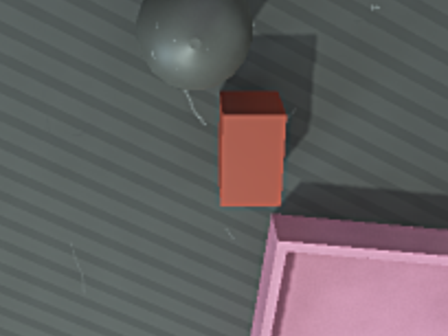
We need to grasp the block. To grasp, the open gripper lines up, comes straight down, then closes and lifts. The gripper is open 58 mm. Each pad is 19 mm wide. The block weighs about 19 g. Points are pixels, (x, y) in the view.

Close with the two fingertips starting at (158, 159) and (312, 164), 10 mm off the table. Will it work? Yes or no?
Yes
